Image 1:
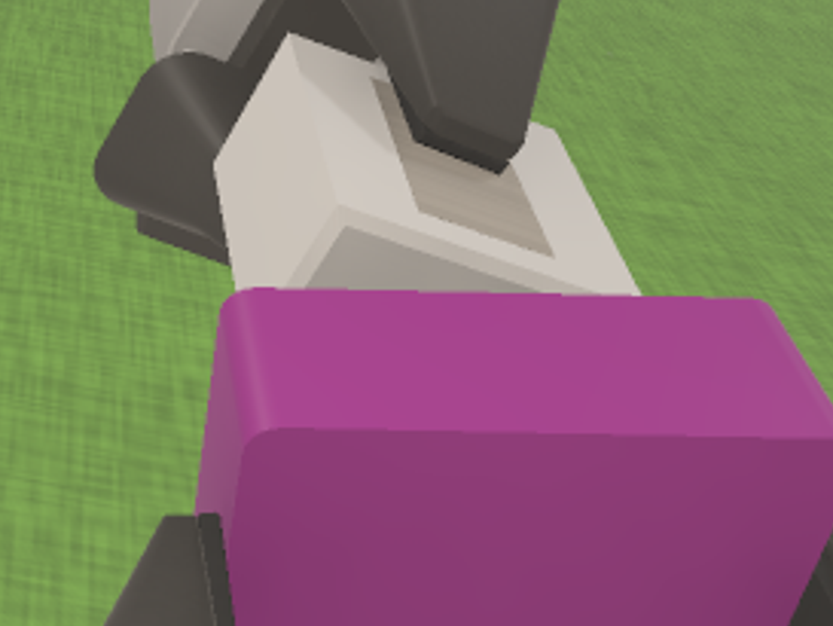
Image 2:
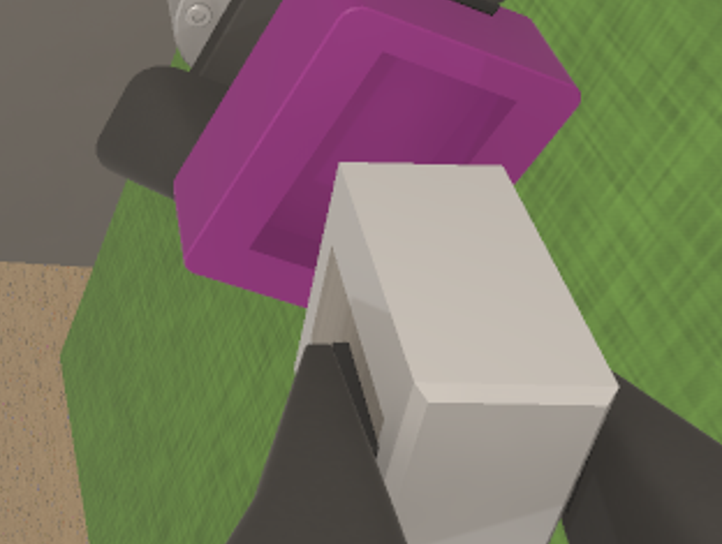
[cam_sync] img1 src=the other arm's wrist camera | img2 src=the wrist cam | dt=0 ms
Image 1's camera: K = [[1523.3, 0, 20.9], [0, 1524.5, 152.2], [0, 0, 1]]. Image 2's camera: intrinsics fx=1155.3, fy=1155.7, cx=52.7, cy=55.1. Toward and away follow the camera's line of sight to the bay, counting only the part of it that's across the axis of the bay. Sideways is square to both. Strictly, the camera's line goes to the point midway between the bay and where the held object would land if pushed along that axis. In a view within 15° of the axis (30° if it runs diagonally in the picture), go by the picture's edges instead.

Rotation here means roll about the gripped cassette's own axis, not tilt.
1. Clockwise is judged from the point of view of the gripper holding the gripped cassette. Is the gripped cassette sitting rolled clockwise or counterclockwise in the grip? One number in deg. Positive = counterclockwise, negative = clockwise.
-2
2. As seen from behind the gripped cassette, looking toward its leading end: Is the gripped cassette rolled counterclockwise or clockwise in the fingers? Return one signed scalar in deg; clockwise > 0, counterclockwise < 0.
+2
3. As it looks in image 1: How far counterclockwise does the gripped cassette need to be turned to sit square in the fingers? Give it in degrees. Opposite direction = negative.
-2
